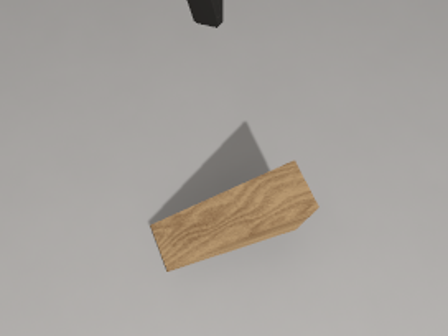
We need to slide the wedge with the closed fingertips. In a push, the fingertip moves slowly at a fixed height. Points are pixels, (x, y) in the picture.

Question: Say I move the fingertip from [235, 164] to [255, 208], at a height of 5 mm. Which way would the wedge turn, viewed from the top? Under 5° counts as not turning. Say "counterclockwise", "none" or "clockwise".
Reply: clockwise
